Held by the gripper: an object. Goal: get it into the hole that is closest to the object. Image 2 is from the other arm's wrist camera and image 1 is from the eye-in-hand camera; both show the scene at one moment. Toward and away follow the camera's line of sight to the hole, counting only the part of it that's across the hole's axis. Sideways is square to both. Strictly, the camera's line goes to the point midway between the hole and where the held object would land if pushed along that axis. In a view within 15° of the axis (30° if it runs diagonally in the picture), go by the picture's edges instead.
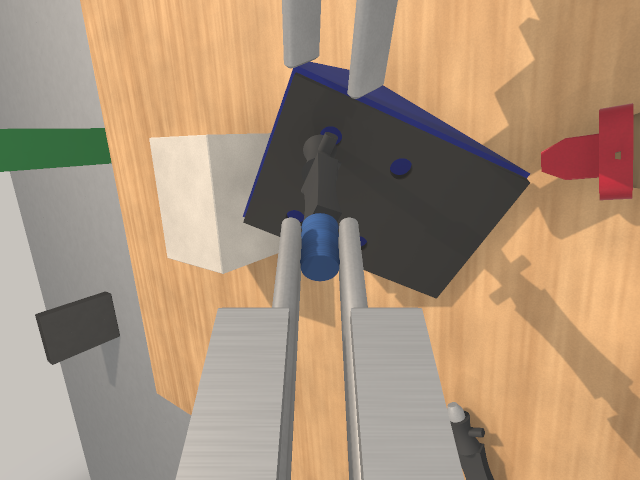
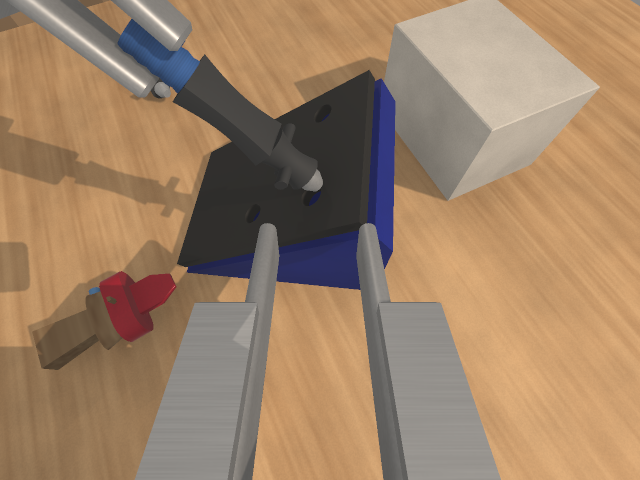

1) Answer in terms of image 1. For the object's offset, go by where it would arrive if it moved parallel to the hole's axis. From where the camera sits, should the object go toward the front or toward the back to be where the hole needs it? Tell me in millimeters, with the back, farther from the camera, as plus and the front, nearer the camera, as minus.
-2.5 mm
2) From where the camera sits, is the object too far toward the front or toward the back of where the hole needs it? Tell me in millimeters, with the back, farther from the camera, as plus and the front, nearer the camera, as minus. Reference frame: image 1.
+2.5 mm
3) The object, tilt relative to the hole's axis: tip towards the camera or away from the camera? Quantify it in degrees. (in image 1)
Towards, 8.2°
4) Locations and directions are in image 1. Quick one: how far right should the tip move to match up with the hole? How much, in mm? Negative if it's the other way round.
4.2
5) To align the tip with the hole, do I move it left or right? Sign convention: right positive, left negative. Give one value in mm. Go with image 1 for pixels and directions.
4.2
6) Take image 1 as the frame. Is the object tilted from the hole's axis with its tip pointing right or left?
Left
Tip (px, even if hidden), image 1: [320, 141]
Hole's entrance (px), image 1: [330, 138]
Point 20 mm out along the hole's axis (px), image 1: [327, 153]
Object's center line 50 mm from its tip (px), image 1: [320, 209]
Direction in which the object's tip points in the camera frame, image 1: [0.00, -0.68, 0.74]
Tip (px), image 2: [318, 185]
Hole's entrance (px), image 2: [310, 195]
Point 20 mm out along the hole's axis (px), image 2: [279, 168]
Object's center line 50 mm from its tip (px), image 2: [214, 99]
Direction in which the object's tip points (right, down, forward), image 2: [0.68, 0.47, 0.56]
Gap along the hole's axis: 0.7 mm
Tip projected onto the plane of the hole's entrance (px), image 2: [319, 186]
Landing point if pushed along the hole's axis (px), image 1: [320, 140]
